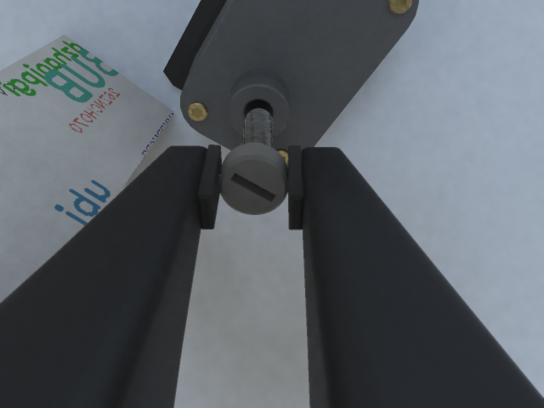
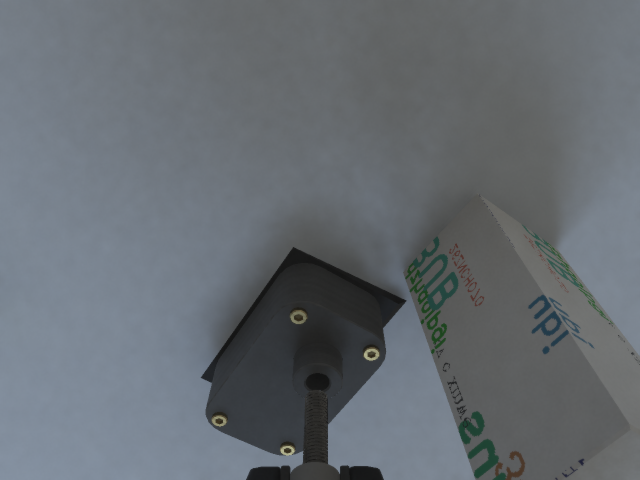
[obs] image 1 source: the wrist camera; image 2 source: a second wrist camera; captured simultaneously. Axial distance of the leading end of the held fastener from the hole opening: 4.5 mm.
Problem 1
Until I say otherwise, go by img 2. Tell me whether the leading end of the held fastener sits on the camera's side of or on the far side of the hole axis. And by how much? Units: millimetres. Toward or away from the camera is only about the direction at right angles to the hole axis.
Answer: 0.6 mm to the far side

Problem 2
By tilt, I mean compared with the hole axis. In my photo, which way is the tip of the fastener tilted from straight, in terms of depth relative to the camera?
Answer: Toward the camera

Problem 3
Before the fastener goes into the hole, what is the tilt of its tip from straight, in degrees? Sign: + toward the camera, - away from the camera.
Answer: +5°

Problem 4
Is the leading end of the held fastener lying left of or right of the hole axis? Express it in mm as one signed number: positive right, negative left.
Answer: -0.2
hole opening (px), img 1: (258, 114)
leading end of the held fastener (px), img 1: (259, 121)
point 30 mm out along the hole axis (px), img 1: (252, 193)
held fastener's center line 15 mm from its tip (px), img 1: (256, 152)
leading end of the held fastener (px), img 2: (316, 397)
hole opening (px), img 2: (317, 383)
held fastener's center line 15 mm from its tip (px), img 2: (315, 446)
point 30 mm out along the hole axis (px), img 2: (316, 479)
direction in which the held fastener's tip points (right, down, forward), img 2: [0.00, -0.56, 0.83]
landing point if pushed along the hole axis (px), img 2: (316, 384)
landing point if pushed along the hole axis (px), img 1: (259, 111)

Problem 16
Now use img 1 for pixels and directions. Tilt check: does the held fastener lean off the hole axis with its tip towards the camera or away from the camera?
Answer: away

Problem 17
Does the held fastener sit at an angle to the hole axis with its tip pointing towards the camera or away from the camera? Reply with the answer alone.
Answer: away
